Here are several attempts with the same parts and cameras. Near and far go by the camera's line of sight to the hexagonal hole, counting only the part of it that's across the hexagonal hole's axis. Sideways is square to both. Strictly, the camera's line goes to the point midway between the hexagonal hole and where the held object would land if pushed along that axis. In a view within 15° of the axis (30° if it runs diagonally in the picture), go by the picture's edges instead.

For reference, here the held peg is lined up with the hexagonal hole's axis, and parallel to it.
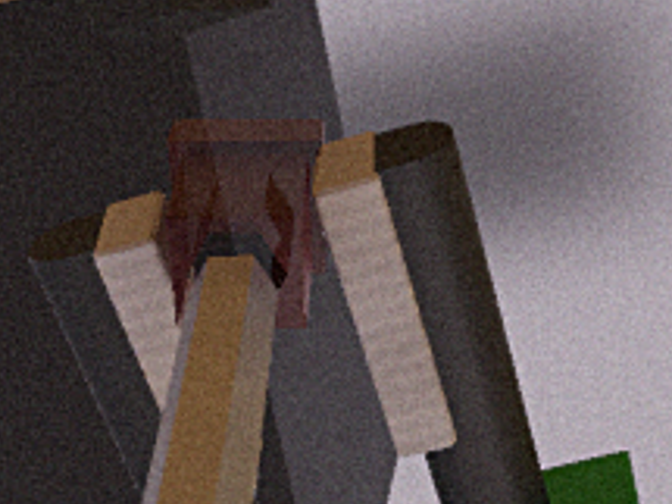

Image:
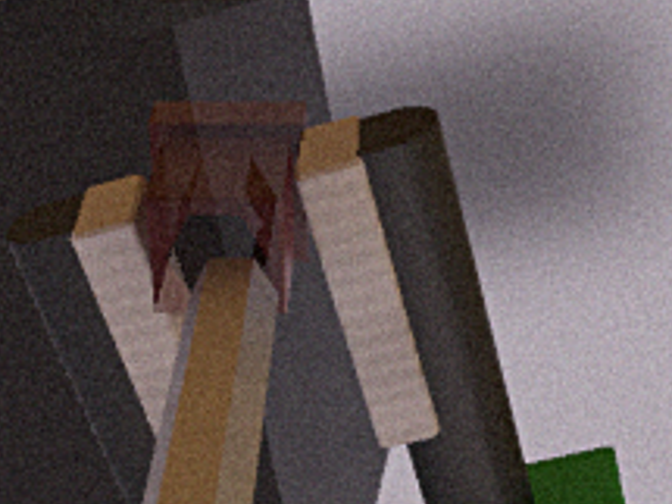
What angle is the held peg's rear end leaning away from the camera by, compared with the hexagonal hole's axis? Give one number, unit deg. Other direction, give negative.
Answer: 0.0

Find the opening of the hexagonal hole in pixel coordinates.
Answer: x=216, y=258

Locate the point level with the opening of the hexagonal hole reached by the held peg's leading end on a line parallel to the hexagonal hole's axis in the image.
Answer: x=236, y=284

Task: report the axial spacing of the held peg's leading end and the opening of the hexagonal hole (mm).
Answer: 2.3

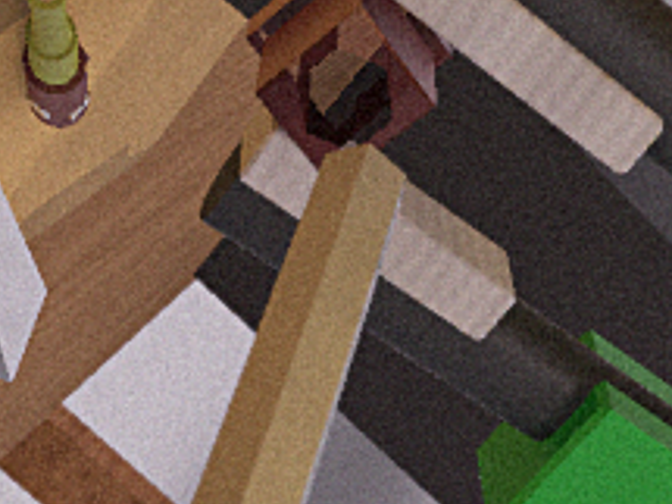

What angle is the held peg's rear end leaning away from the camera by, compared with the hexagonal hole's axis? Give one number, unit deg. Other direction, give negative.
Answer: 11.1

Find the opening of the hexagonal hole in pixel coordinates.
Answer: x=345, y=101

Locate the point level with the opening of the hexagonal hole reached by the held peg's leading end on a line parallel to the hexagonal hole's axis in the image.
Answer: x=364, y=130

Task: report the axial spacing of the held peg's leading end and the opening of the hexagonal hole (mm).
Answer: 14.6

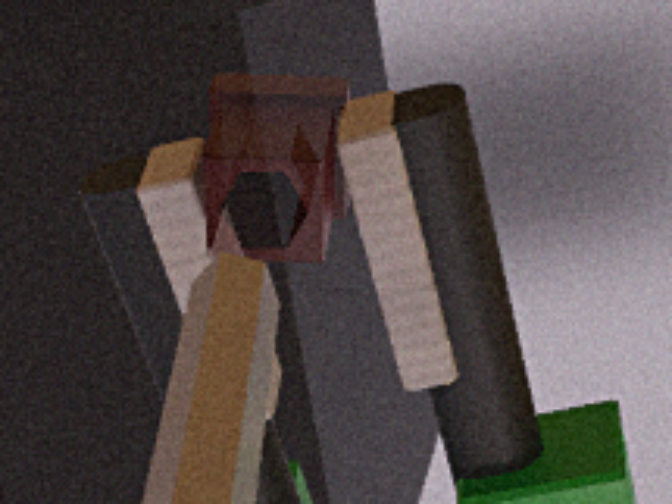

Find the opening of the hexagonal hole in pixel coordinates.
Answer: x=263, y=211

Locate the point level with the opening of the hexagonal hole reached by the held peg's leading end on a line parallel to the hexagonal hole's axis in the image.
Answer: x=264, y=189

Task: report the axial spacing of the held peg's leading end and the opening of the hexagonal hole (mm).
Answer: 27.9

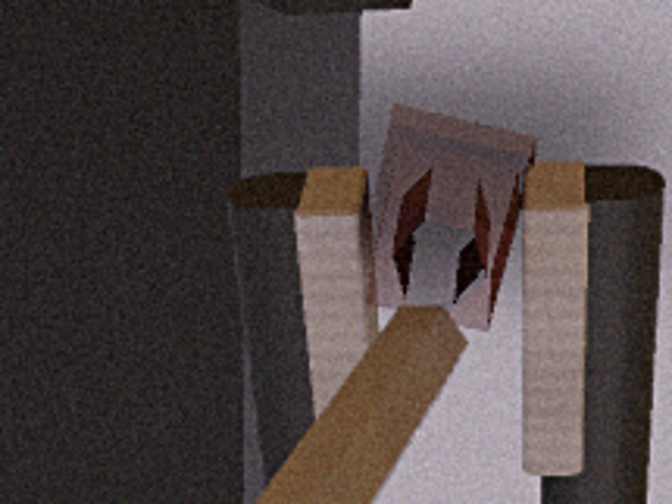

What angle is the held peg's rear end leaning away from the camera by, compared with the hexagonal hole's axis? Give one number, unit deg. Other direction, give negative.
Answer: -1.6

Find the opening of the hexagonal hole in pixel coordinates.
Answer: x=439, y=266

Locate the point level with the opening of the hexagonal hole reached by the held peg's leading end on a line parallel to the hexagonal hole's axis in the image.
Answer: x=432, y=294

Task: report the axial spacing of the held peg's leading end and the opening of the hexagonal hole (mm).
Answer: 11.7

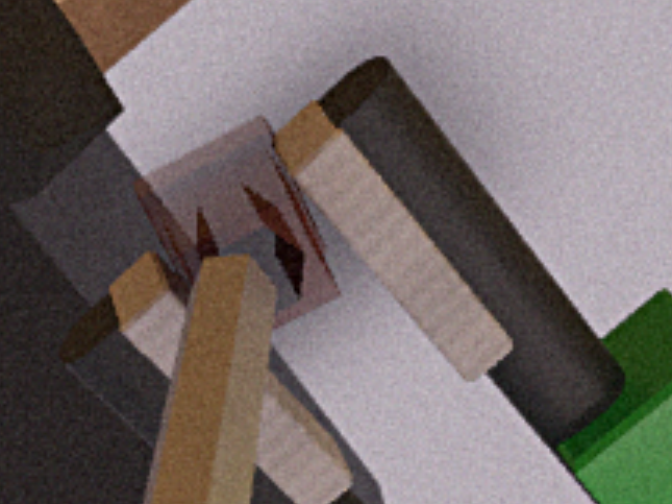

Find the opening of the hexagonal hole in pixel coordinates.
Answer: x=260, y=275

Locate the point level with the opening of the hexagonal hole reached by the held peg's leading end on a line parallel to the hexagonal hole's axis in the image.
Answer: x=224, y=272

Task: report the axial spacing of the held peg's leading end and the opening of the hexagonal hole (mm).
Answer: 5.9

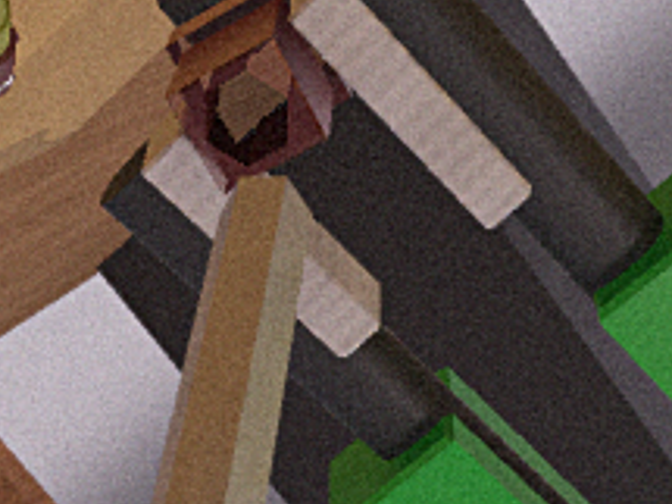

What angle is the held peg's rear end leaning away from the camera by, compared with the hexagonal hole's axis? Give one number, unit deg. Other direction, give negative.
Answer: 8.8

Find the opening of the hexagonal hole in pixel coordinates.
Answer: x=246, y=119

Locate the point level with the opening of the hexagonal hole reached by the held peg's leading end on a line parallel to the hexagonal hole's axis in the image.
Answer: x=284, y=122

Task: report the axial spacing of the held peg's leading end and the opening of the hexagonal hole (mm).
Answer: 27.6

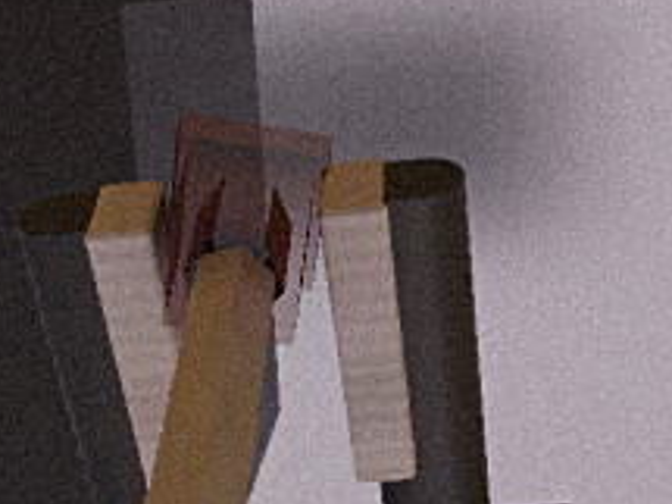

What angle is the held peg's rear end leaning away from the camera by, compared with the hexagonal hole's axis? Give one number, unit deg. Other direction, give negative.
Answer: 0.0

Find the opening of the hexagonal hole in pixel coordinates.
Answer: x=234, y=283

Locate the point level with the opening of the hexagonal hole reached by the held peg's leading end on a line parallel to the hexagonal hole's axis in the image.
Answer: x=234, y=278

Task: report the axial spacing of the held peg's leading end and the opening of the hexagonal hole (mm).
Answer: 1.7
